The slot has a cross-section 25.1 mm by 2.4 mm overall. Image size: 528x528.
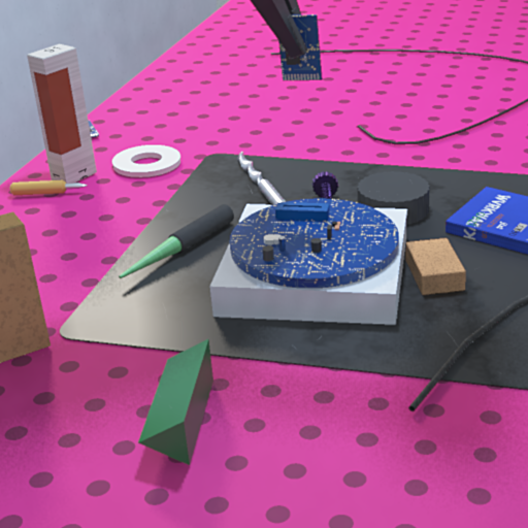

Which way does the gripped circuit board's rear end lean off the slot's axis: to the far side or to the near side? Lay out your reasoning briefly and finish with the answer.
If it were straight, the gripped circuit board would be seen about 71° from end-on
It's seen about 76° from end-on
Its rear end leans 76 - 71 = 5° to the far side, so its tip points to the near side
Answer: far side
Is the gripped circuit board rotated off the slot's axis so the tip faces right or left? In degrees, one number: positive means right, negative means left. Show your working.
Tip at [302, 80]
30 mm back along its center line: [297, 29]
If it were straight, that would be at [300, 30]
The difference has a component of 2.3 px left
At about 1.72 px/mm, that's 2.3 / 1.72 = 1.3 mm
Its rear end leans asin(1.3 / 30) = 2° that way, so its tip points right
Answer: +2
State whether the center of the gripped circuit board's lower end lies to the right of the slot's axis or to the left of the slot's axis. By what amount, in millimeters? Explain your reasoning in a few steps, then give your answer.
Tip at [302, 80], slot at [302, 206]
Gap along the axis ≈ 83.1 mm
Pushed straight in, it lands at [308, 206]
Its miss has a component of 6.0 px right
Scale that way ≈ 1.56 px/mm
Offset = 6.0 / 1.56 = 3.8 mm
Answer: right, 3.8 mm
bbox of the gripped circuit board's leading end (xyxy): [282, 79, 322, 81]
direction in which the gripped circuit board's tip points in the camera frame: [0.07, 0.89, 0.45]
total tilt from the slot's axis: 5°
